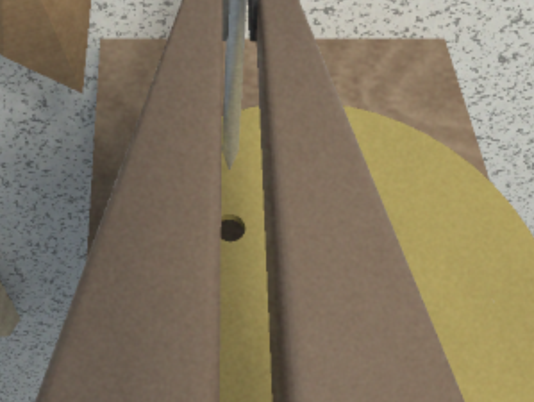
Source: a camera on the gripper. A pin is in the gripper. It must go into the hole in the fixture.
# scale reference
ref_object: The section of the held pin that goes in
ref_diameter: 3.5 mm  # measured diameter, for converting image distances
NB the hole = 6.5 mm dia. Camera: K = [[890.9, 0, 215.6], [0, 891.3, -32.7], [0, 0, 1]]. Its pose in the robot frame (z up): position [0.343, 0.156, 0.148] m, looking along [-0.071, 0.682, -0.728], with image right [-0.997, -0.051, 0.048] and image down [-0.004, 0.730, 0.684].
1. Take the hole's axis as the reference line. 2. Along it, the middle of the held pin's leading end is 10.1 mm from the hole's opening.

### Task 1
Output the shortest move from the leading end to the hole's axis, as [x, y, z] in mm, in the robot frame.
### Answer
[-0.3, 0.0, 7.7]

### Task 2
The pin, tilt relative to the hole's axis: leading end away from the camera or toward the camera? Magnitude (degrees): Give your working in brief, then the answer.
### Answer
If it were straight, the pin would be seen about 34° from end-on
It's seen about 46° from end-on
Its back end leans 46 - 34 = 12° away from the camera, so its leading end points toward the camera
=> 12° toward

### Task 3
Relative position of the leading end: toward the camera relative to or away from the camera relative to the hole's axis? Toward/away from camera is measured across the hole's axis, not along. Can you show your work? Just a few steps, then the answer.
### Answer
Leading end at (229, 168), hole at (230, 227)
Gap along the axis ≈ 10.1 mm
Pushed straight in, it lands at (226, 195)
Its miss has a component of 31.4 px away from the camera
Scale that way ≈ 4.13 px/mm
Offset = 31.4 / 4.13 = 7.6 mm
=> Away

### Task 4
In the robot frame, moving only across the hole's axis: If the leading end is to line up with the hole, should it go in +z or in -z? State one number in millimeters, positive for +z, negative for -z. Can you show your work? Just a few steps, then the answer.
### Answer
Move right ≈ 1.5 mm, along [-0.99, 0.00, 0.16]
Move away from the camera ≈ -7.6 mm, along [-0.16, 0.00, -0.99]
z: 1.5 × 0.16 + -7.6 × -0.99 = 7.8 mm
=> 7.8

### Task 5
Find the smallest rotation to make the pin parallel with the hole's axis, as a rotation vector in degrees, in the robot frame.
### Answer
[-12, 0, -1]

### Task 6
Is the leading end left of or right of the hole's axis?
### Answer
Left

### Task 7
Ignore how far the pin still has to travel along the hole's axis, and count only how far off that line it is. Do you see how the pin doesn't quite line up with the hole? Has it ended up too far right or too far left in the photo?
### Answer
It's ended up too far left.
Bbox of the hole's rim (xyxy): [214, 214, 245, 241]
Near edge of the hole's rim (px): (228, 241)
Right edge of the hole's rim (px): (245, 229)
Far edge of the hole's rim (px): (231, 214)
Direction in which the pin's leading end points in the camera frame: [-0.03, 0.85, 0.52]
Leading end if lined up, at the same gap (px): (233, 201)
